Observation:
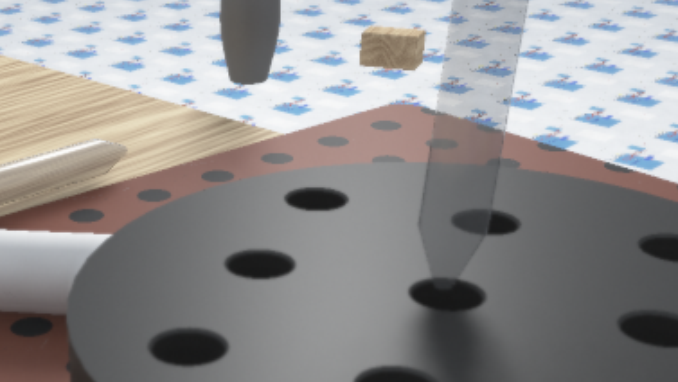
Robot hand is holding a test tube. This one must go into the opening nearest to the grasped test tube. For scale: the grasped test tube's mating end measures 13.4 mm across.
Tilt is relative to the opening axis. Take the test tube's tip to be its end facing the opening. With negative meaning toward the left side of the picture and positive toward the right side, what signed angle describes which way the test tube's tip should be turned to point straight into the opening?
+2°
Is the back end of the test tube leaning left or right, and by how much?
Right, 2°
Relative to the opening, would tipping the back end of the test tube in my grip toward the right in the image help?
No
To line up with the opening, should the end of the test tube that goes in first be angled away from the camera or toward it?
away
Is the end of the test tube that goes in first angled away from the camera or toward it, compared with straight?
toward
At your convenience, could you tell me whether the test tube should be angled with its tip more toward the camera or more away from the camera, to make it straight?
Away
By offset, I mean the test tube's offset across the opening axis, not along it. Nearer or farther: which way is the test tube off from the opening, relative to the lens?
Farther
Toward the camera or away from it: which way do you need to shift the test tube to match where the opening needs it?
Toward
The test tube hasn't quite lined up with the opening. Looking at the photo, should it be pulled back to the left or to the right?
It should be pulled back to the right.
